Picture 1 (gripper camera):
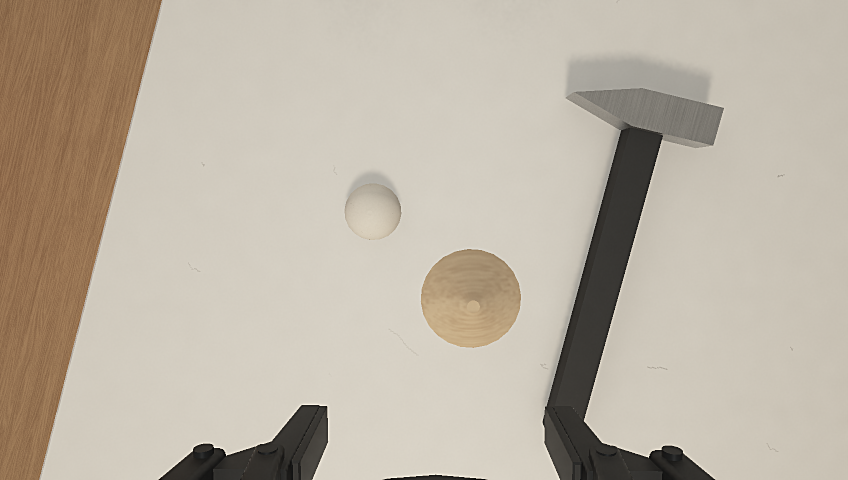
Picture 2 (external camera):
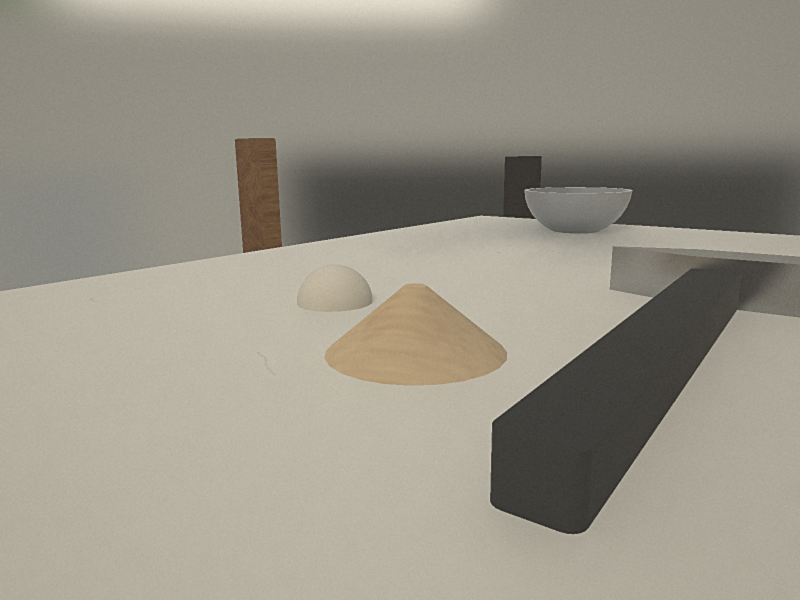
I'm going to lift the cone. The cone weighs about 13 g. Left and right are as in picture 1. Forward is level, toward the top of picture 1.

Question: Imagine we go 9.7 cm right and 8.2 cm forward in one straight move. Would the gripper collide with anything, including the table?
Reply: No
